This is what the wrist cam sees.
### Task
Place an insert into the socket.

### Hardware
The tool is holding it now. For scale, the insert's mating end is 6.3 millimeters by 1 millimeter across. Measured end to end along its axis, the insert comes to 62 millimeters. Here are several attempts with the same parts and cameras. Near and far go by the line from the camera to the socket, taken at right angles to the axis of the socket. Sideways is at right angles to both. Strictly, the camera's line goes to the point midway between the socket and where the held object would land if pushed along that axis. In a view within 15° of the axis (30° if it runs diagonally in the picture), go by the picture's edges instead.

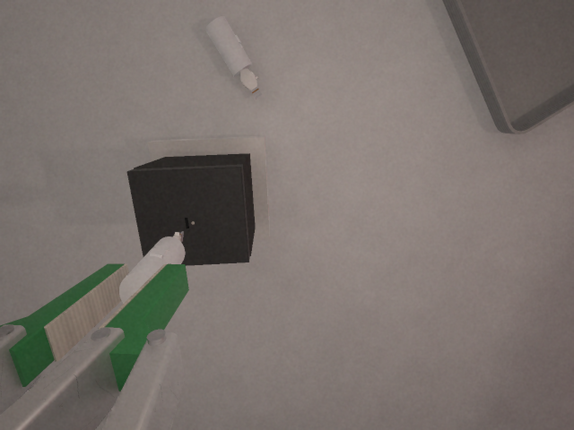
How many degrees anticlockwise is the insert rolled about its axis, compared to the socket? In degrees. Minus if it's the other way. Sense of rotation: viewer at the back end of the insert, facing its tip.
-14.7

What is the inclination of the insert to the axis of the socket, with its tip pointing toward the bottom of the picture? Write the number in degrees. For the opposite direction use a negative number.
0.0

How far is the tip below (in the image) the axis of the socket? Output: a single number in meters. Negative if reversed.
0.004

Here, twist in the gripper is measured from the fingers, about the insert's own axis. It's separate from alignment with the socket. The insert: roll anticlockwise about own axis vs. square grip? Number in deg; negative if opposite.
-14.7

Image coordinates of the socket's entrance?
(187, 223)

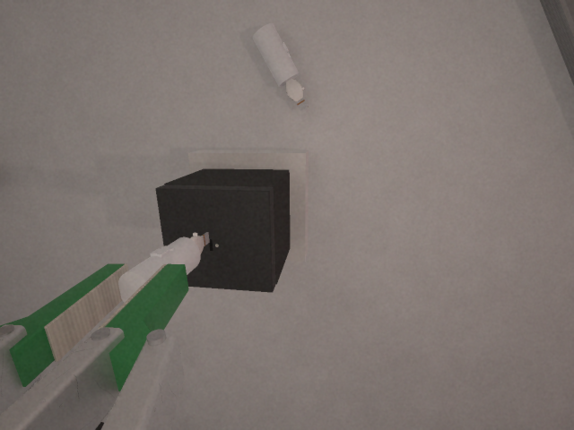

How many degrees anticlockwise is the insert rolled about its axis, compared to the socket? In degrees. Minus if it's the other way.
1.3

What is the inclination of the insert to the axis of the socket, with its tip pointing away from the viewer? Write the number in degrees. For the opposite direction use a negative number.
-2.9

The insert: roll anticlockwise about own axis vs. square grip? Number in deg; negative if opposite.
-0.1

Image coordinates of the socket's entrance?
(210, 245)

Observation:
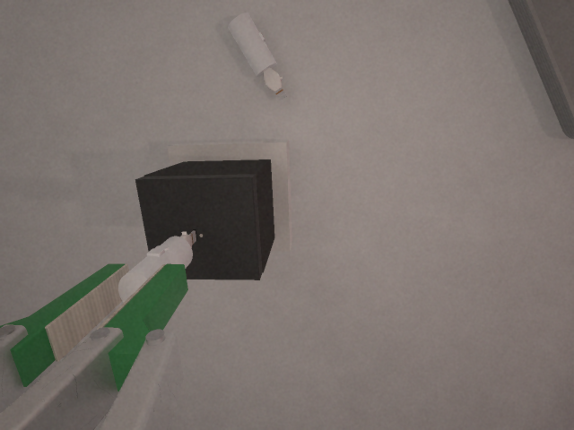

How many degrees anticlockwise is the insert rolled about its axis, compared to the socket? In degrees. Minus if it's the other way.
0.0

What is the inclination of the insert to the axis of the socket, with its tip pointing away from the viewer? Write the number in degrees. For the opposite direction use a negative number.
0.0

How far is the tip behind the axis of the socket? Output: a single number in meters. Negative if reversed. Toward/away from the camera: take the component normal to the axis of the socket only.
0.000

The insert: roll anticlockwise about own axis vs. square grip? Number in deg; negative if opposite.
0.0

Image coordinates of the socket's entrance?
(195, 235)

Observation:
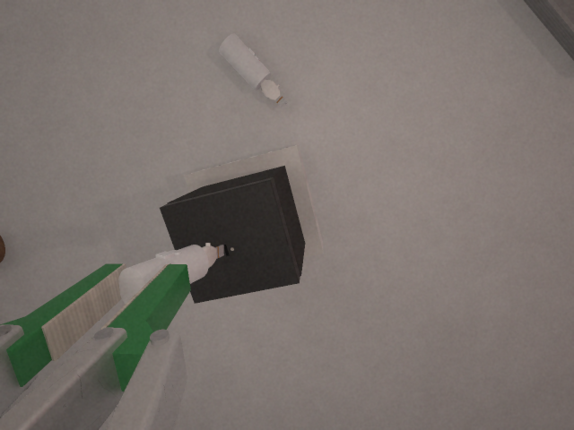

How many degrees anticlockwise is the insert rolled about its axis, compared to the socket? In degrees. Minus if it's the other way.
-13.0

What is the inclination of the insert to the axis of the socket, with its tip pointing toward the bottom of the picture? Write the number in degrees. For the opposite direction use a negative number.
5.2

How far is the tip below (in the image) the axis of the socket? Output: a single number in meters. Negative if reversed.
-0.001

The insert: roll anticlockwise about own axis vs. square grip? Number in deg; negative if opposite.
-1.0

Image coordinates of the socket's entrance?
(226, 250)

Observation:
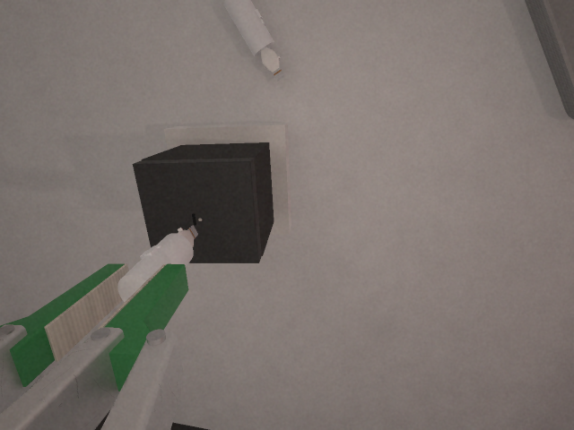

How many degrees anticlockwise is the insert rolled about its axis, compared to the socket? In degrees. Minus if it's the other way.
20.4

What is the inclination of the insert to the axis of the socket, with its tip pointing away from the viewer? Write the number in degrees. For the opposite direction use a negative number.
-0.7

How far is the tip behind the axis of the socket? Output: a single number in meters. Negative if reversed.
0.003

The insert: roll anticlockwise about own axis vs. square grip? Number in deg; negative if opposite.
20.4

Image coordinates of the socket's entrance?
(194, 219)
